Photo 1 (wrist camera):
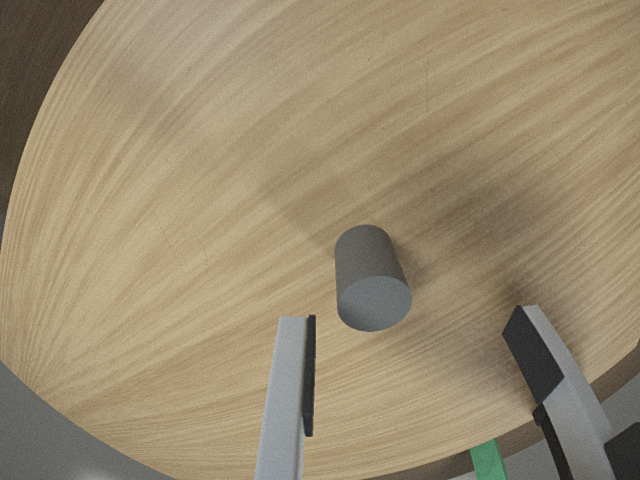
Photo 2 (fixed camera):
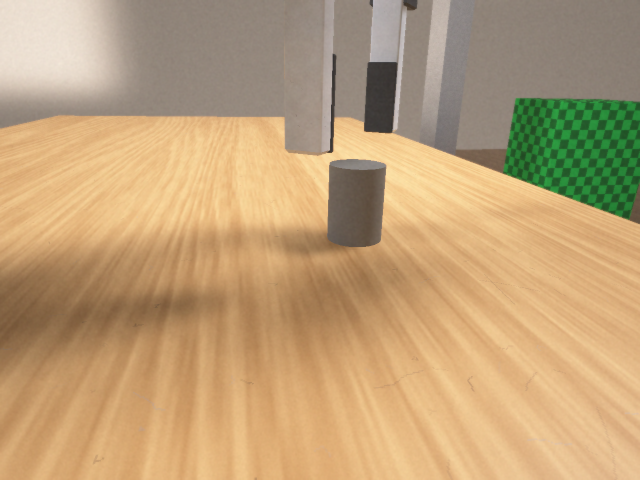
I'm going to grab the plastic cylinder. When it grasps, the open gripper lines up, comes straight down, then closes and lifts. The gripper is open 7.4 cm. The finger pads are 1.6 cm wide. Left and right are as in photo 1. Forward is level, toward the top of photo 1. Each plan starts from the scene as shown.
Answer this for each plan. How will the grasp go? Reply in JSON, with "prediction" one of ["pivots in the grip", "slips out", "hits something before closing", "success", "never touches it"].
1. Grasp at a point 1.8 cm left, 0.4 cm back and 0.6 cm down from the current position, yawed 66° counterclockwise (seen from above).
{"prediction": "never touches it"}
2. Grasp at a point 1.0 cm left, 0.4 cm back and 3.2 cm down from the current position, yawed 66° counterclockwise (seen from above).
{"prediction": "success"}
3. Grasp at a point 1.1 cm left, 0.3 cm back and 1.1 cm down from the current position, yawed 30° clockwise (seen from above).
{"prediction": "never touches it"}
